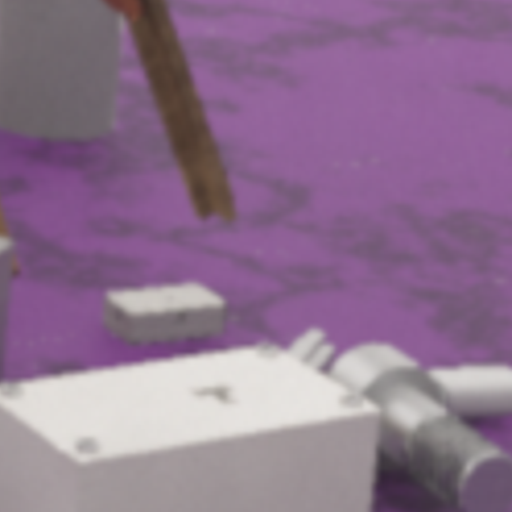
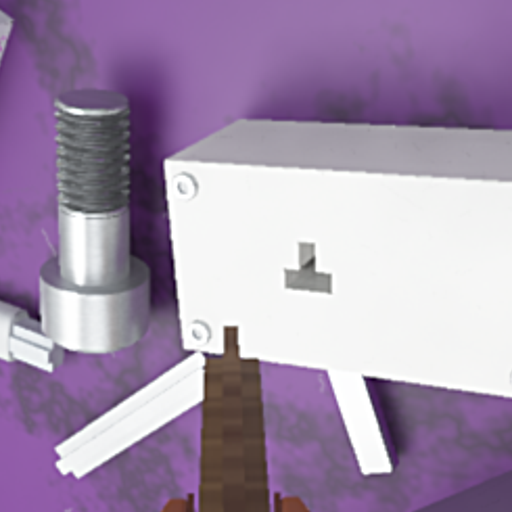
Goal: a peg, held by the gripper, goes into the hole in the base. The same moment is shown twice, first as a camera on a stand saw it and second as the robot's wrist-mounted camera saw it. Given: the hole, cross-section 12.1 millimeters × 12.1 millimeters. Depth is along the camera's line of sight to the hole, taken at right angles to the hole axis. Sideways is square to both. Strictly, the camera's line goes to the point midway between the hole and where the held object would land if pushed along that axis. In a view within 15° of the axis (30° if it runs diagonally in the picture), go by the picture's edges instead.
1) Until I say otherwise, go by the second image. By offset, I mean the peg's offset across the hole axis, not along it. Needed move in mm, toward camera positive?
-5.7 mm

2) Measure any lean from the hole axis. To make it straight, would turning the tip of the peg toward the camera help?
Yes

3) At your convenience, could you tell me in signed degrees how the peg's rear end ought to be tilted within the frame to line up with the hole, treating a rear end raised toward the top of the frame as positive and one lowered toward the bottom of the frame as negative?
+18°
